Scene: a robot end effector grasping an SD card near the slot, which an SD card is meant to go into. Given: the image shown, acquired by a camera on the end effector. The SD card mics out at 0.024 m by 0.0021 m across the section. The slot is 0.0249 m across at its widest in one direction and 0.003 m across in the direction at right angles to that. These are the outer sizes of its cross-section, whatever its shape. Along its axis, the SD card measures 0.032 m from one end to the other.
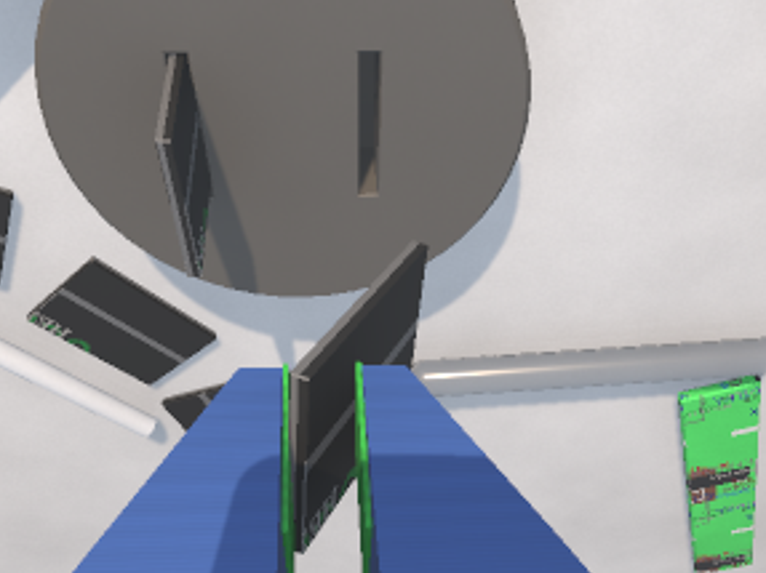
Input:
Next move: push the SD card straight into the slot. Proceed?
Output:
No. Tilt the SD card's rear end 24° right and 20° to the far side, pivoting on its leading end. Move the SD card 3.2 mm left and 3.2 mm to the near side. Then push it straight in.
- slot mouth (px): (369, 129)
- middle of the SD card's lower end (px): (409, 326)
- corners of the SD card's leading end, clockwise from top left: (412, 240), (428, 244), (407, 401), (393, 397)
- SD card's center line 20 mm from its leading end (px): (345, 408)
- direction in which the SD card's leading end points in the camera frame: [0.38, -0.56, 0.74]
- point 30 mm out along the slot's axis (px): (380, 265)
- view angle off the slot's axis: 35°
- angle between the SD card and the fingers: 32°
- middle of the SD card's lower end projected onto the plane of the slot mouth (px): (390, 145)
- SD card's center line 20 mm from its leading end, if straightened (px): (423, 454)
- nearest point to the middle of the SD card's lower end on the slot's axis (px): (383, 312)
